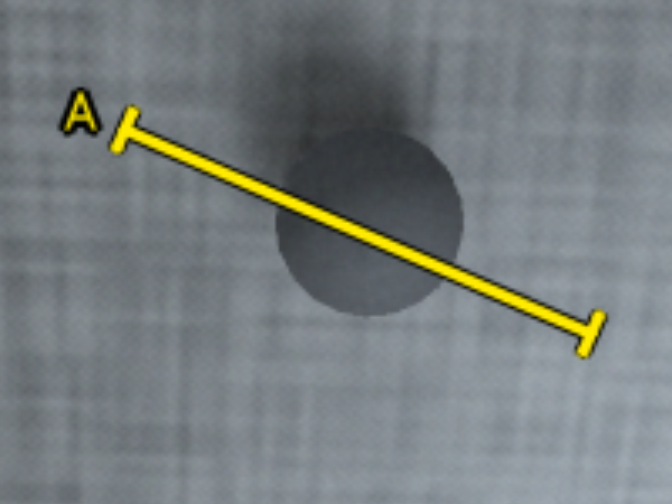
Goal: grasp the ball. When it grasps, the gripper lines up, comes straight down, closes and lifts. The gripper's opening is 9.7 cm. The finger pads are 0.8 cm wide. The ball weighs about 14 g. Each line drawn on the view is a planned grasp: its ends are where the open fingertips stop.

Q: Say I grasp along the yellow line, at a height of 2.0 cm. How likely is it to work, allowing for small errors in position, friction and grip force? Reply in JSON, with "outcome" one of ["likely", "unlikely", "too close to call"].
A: {"outcome": "likely"}
